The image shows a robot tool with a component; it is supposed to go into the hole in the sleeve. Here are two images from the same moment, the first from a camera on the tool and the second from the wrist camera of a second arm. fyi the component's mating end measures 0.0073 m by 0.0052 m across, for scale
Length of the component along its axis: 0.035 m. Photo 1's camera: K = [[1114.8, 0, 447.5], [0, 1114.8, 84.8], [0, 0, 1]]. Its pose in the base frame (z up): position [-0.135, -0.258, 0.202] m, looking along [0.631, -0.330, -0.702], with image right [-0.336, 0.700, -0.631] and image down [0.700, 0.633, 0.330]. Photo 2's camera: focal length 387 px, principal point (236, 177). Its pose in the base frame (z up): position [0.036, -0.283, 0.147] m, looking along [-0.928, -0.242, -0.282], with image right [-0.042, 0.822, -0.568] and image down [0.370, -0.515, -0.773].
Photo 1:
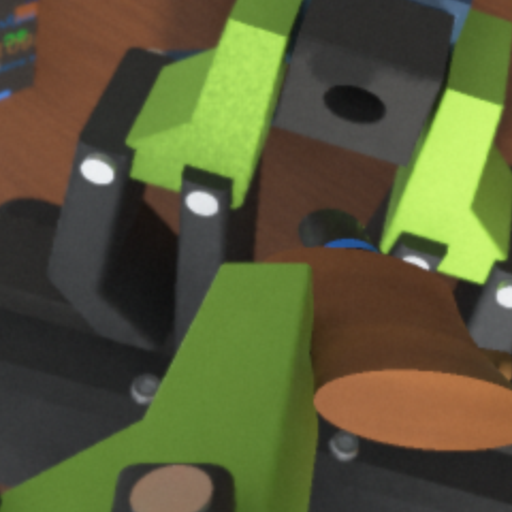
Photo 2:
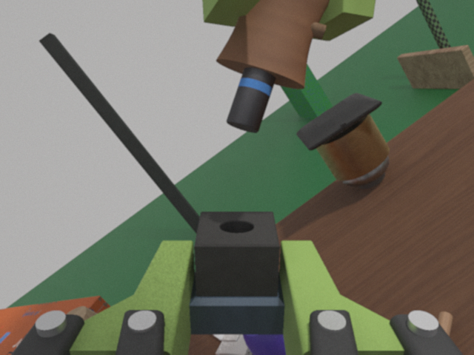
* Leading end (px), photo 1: (329, 230)
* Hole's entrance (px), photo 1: (354, 105)
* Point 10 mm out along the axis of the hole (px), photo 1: (338, 160)
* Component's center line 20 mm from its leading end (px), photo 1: (381, 320)
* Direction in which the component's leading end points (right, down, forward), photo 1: [-0.33, -0.30, 0.90]
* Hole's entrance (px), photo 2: (237, 226)
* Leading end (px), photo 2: (242, 127)
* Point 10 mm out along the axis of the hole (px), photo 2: (237, 186)
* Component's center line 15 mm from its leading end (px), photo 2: (263, 63)
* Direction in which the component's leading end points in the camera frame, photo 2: [-0.31, 0.94, -0.12]
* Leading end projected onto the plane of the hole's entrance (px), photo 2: (241, 221)
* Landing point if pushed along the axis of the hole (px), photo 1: (367, 94)
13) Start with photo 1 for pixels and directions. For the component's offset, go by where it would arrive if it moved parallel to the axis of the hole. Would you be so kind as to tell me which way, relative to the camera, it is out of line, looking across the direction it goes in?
Toward the camera
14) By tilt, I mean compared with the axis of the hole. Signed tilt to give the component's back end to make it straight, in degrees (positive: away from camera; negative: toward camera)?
+28°
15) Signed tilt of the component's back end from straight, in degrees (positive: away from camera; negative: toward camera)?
-28°
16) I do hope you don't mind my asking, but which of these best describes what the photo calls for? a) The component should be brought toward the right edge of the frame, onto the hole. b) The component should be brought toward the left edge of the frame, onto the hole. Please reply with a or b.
b
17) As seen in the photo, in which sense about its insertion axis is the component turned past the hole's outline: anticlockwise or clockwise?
clockwise
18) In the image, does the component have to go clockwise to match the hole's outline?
No.
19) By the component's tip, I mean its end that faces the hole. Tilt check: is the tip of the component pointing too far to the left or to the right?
left
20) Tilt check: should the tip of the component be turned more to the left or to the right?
right
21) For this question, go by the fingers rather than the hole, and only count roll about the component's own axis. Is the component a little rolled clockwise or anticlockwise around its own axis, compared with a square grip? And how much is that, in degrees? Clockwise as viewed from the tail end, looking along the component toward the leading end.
19° clockwise
